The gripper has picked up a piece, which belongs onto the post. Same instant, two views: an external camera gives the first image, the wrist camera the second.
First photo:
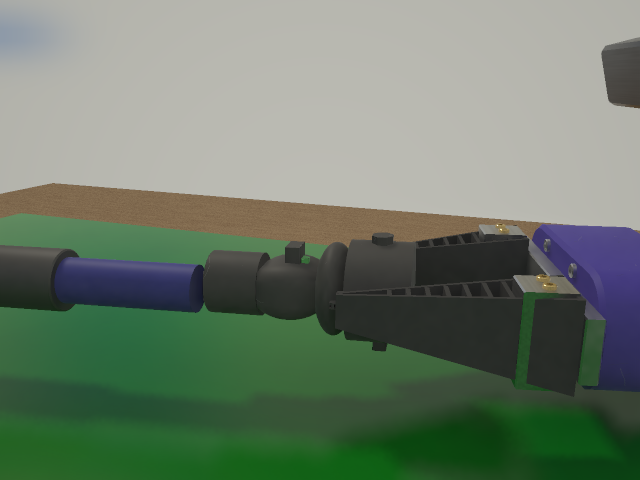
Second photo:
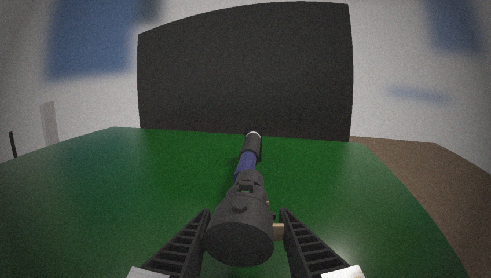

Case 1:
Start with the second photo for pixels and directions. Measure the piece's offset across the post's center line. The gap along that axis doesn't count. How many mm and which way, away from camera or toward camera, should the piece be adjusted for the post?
2.5 mm away from the camera.

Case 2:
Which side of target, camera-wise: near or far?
Near.

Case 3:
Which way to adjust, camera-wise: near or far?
Far.

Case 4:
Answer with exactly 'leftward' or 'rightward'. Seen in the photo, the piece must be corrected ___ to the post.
leftward

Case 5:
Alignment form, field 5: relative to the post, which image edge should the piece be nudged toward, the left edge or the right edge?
Left edge
